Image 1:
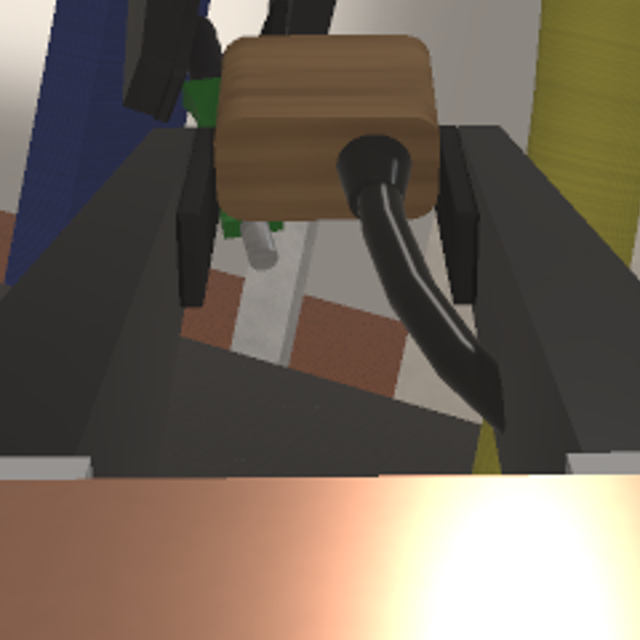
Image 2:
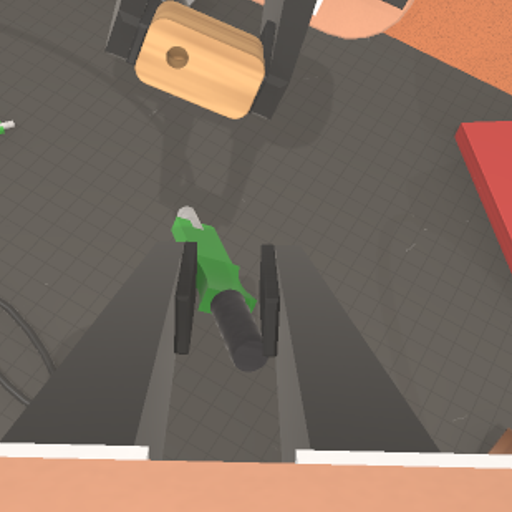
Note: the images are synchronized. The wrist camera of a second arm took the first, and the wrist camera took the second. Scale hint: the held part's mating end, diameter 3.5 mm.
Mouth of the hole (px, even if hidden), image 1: [369, 80]
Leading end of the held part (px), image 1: [264, 260]
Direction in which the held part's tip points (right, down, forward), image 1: [0.24, 0.63, -0.74]
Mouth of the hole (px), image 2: [177, 57]
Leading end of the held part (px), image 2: [186, 214]
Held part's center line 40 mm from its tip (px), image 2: [235, 322]
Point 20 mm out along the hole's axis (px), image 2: [168, 90]
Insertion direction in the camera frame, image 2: [-0.03, -0.47, 0.88]
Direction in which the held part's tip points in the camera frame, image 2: [-0.27, -0.46, 0.85]
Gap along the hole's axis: 2.7 mm
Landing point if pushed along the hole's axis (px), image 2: [187, 208]
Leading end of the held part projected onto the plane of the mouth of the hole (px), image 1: [263, 274]

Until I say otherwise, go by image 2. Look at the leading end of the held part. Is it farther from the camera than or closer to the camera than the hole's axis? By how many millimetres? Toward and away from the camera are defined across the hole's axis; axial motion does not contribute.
Farther, 28.3 mm

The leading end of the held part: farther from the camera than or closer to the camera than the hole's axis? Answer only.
Farther

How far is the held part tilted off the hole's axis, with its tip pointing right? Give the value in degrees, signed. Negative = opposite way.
-13.8
